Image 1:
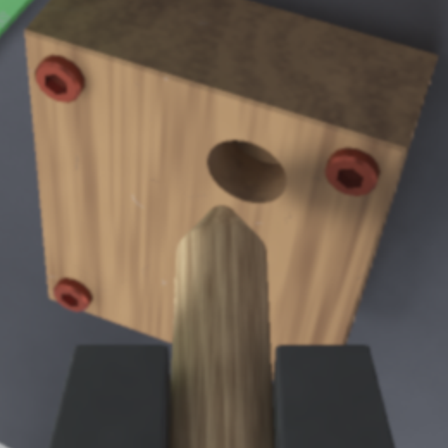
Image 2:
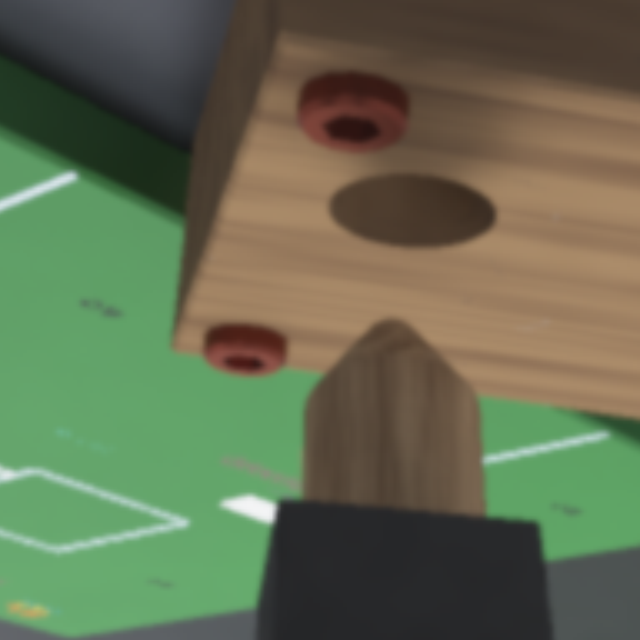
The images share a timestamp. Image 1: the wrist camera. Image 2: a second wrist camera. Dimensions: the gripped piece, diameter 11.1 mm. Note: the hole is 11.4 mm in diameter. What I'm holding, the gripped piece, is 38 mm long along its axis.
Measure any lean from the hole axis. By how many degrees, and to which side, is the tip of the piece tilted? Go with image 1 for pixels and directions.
20° to the left
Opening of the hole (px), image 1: [246, 172]
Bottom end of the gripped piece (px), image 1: [221, 213]
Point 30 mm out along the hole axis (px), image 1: [158, 347]
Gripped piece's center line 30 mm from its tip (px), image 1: [221, 424]
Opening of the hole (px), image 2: [412, 212]
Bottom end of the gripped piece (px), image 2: [391, 335]
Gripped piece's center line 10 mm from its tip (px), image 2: [392, 455]
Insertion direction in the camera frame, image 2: [0.07, -0.92, 0.39]
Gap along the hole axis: 9 mm
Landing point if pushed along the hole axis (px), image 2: [399, 212]
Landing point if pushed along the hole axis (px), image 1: [245, 167]
